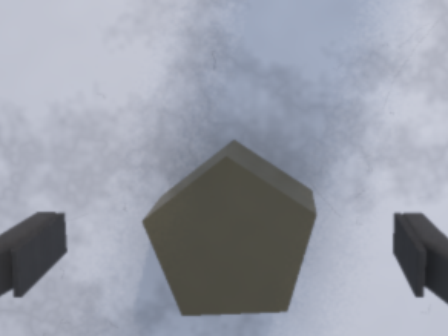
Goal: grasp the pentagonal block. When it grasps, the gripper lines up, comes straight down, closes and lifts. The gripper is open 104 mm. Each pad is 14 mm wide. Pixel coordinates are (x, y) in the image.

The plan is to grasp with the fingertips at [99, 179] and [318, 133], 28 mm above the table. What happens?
It slips out as the fingers close.
